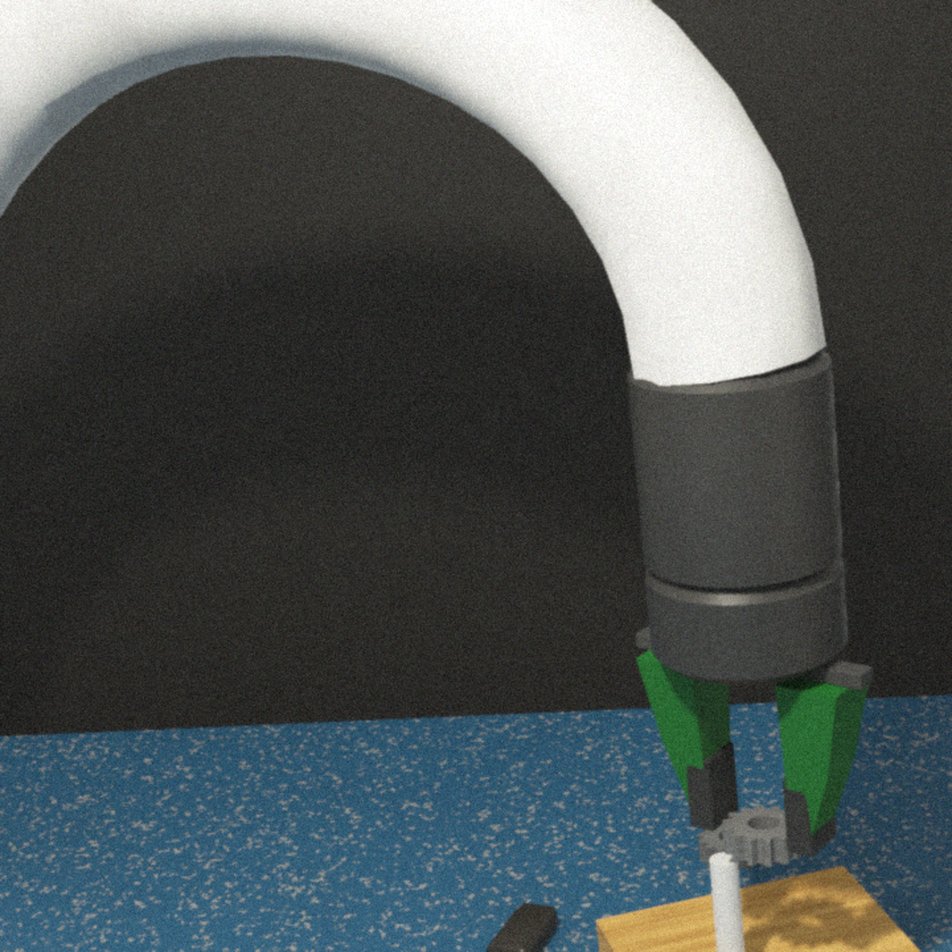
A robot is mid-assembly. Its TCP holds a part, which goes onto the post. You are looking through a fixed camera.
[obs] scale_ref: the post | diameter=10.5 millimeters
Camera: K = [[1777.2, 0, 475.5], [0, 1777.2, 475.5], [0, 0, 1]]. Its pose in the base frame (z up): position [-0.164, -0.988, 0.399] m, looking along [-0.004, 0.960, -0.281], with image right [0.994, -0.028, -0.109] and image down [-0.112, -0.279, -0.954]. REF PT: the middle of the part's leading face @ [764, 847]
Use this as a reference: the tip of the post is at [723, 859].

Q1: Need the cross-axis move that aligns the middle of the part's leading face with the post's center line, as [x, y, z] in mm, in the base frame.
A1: [-15.1, 3.0, 0.0]
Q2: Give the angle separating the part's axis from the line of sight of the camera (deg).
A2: 64
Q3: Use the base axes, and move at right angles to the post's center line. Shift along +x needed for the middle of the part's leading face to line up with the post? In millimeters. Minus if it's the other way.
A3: -15.1
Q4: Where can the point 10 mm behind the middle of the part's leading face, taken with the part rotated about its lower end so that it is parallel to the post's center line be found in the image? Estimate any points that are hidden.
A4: [763, 823]
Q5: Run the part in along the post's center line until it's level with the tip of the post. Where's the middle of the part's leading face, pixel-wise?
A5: [765, 858]
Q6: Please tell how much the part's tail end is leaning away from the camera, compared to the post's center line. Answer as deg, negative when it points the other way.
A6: 2
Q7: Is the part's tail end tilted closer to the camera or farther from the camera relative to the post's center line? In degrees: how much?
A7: 2 degrees farther
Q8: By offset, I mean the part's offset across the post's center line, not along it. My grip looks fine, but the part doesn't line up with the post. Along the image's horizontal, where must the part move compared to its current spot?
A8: To the left of it.
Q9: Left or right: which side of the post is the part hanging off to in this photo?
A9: right
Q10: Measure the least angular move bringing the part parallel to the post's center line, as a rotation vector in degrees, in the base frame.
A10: [2, -2, 0]
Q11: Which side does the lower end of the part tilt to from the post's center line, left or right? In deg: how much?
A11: 1 degree left
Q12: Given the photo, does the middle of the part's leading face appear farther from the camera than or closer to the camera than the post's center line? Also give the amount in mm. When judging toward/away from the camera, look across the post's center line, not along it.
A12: 0.9 mm closer
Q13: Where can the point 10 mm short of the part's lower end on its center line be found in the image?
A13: [763, 822]
